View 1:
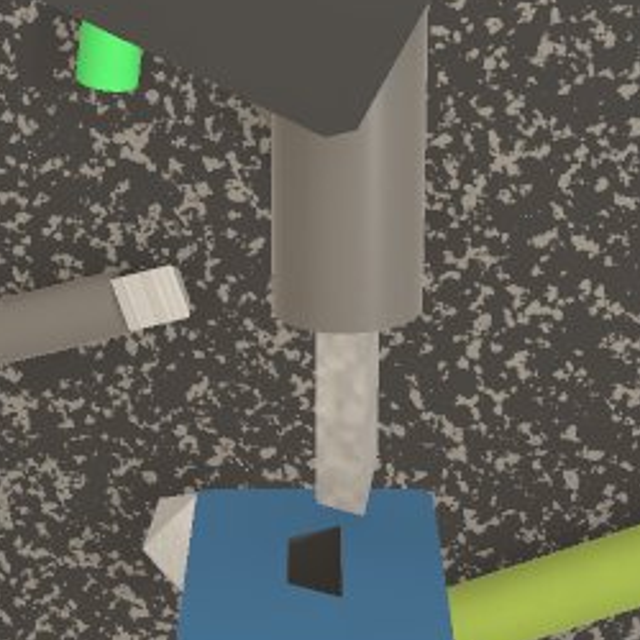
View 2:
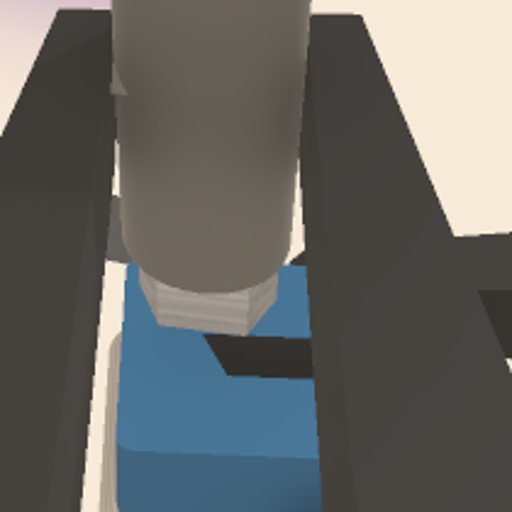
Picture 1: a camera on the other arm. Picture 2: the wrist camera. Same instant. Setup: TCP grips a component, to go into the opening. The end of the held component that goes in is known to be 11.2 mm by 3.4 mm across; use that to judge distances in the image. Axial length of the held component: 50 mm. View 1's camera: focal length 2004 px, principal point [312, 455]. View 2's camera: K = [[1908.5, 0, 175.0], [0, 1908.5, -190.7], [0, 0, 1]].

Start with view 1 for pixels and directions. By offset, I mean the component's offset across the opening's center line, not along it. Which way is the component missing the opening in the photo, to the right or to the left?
It's missing it to the right.

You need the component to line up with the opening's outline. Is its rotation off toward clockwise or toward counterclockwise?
It's off toward clockwise.

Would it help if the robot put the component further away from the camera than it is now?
No
